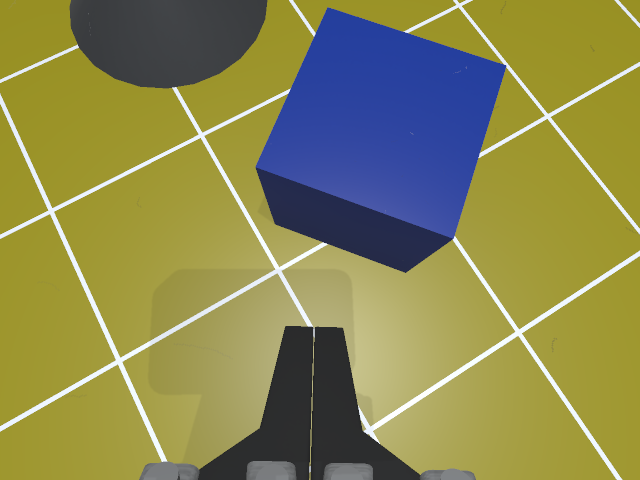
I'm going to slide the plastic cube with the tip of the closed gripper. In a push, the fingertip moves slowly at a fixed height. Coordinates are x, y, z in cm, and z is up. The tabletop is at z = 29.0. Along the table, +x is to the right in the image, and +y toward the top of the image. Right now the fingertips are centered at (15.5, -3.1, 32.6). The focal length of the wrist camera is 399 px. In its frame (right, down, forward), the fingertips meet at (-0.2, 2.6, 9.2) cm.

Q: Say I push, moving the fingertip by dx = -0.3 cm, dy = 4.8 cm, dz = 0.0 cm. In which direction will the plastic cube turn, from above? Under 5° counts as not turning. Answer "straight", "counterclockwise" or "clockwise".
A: clockwise
